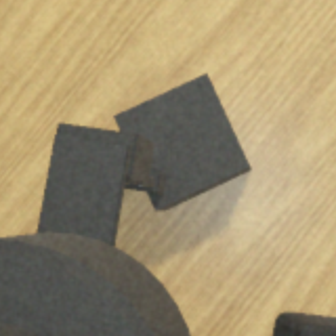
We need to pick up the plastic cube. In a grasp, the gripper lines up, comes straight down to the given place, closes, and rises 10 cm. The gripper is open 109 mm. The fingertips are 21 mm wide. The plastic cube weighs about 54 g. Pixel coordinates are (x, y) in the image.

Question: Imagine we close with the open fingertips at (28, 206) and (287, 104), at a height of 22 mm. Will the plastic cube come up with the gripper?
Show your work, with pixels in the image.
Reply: Way in: clear.
The fingers overlap it by 18 mm from their tips.
Width at the pads: 39 mm
Once gripped, the pads press on it head-on.
Weight: about 54 g
Center of mass: (185, 144), 1 mm horizontally from the middle of where it's gripped
The pads can hold that.
Answer: Yes.
